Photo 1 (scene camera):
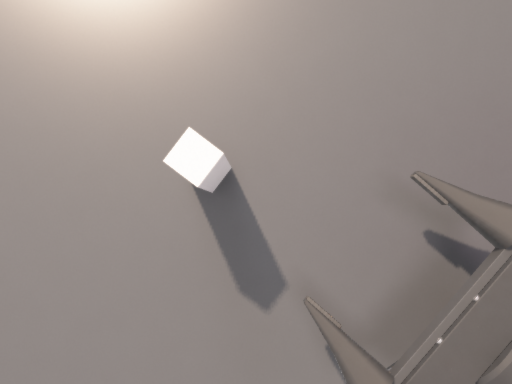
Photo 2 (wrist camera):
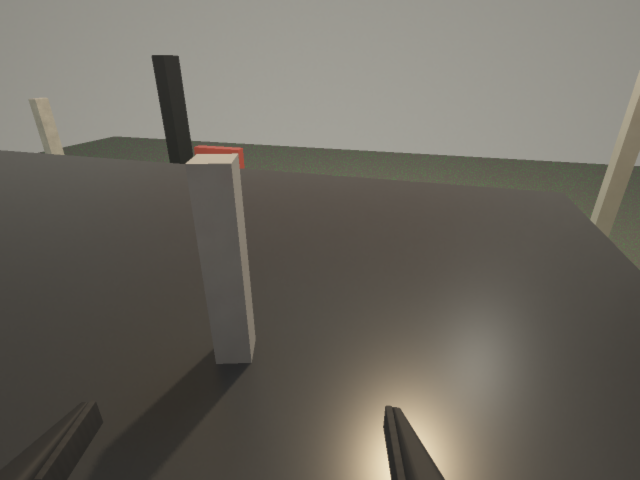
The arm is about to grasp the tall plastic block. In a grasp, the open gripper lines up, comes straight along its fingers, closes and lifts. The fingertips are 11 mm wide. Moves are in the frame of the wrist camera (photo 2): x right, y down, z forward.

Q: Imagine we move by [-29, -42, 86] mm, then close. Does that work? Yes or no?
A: Yes
